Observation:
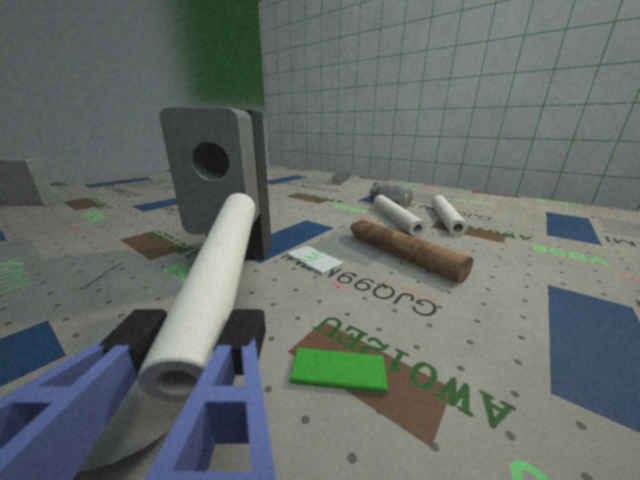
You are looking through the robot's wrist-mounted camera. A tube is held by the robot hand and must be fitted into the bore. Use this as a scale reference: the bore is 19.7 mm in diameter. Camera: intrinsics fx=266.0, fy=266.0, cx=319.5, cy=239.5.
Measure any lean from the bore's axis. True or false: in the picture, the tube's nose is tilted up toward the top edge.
True
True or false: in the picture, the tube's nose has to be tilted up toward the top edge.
False
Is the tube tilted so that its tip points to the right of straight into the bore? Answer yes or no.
no
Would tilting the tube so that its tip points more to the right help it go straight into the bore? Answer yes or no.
yes
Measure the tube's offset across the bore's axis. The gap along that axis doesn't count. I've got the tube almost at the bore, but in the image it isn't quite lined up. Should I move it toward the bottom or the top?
top
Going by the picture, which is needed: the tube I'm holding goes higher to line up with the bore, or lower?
higher
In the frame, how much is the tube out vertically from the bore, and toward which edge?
22.2 mm, toward the bottom edge
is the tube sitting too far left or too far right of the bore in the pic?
too far right
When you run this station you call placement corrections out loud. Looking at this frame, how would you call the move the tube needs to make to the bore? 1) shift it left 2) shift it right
1
